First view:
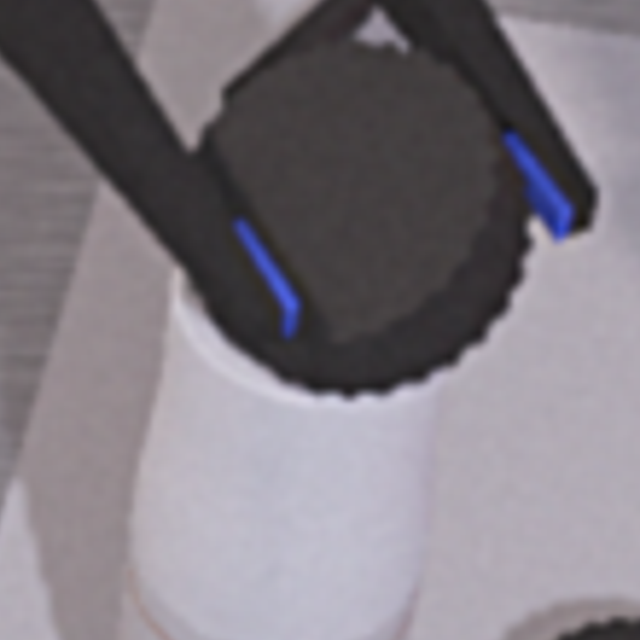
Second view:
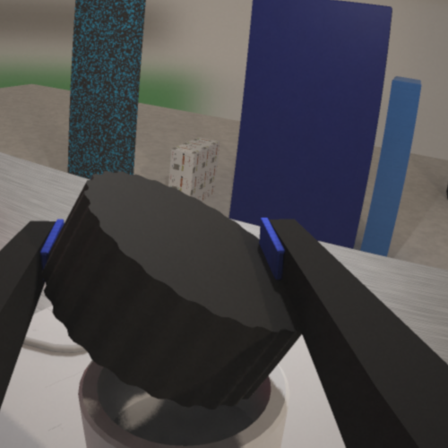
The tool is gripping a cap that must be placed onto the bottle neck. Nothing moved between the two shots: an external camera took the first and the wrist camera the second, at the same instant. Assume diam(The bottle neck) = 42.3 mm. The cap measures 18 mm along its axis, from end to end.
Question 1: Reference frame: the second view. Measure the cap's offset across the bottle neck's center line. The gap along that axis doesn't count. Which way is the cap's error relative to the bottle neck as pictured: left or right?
Left
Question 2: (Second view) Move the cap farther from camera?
No
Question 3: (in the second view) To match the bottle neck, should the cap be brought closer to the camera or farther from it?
Closer
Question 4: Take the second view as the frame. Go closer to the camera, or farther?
Closer.
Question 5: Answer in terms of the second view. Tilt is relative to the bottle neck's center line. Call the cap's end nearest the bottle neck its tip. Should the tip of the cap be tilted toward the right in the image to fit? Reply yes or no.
yes
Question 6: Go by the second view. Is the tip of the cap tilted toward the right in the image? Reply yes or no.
no
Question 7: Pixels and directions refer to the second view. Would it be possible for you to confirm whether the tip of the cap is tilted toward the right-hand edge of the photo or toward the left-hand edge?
It is tilted toward the left-hand edge.
